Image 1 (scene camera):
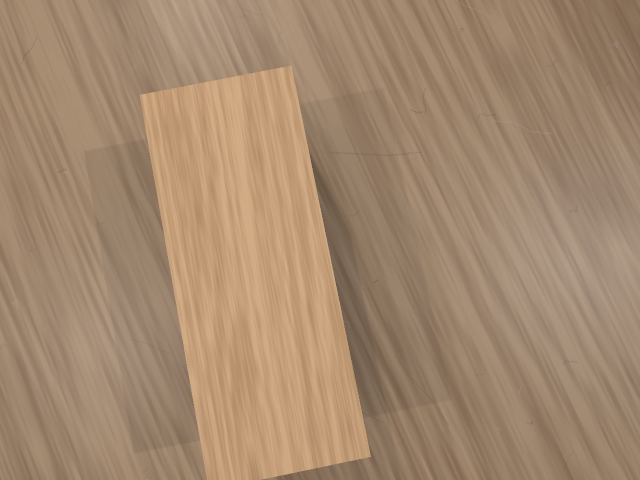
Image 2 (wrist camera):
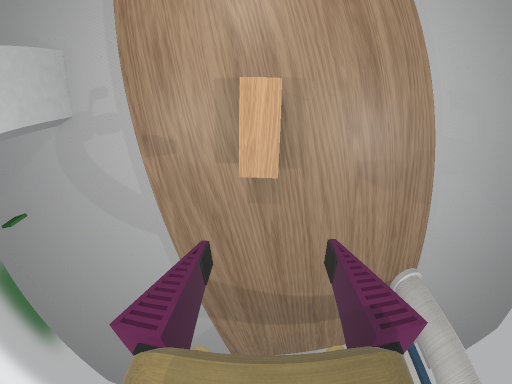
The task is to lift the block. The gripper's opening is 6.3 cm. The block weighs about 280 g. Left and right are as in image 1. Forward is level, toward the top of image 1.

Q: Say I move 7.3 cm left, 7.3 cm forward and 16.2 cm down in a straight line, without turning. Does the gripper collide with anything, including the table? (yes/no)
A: no
